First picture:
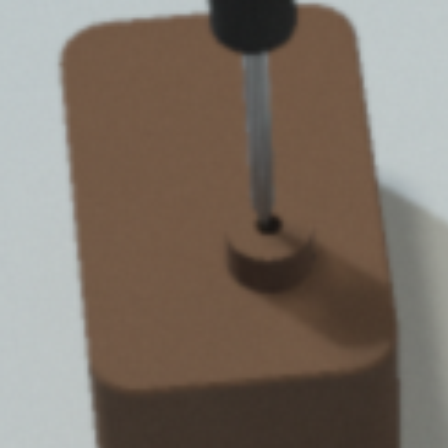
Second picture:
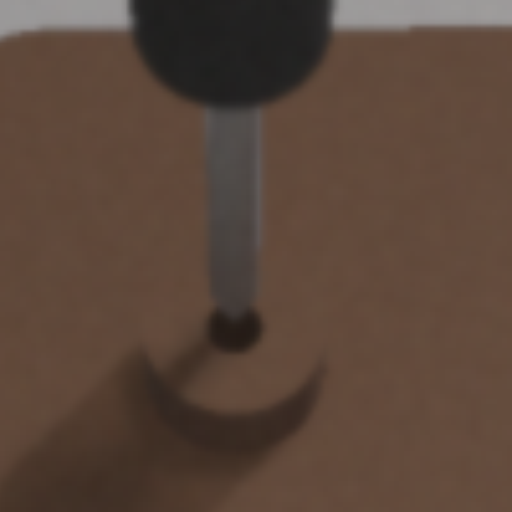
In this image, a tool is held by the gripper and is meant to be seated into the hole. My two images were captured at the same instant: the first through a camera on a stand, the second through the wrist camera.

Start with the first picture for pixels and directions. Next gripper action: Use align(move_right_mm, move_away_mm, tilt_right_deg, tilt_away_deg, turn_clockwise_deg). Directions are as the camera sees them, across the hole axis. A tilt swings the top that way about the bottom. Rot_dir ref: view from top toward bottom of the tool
align(0.5, 0.0, 0, 0, 0)
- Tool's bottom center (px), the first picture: (264, 224)
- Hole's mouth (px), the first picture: (268, 224)
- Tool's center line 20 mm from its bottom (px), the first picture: (258, 108)
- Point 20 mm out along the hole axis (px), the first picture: (262, 108)
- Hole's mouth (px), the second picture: (234, 327)
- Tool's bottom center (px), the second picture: (234, 318)
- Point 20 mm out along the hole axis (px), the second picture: (233, 166)
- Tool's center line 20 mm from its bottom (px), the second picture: (233, 155)
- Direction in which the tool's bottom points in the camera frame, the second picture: [-0.03, 0.29, 0.96]
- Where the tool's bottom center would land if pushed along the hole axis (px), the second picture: (234, 319)
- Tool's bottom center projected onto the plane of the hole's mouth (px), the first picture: (264, 224)
